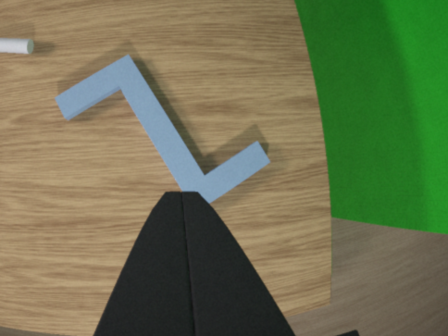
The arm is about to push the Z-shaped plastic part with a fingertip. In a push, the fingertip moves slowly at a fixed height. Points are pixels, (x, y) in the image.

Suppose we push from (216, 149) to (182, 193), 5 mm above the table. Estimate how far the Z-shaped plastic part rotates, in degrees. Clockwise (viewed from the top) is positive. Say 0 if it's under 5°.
19
